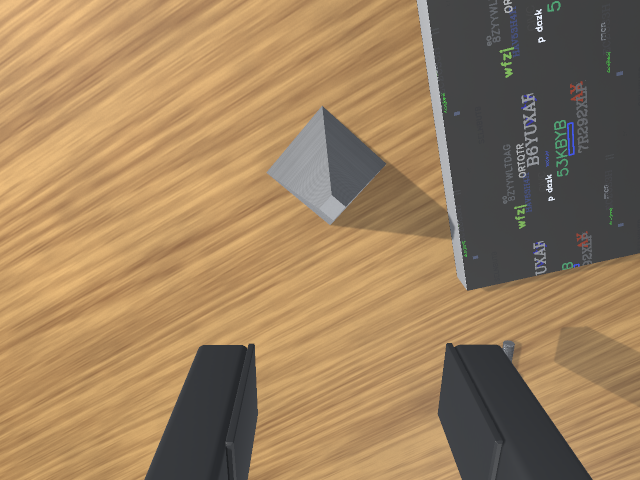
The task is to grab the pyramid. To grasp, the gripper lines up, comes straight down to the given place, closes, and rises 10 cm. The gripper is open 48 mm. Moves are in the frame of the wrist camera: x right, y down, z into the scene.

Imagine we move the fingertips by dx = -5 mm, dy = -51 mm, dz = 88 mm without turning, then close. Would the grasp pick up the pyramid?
Yes
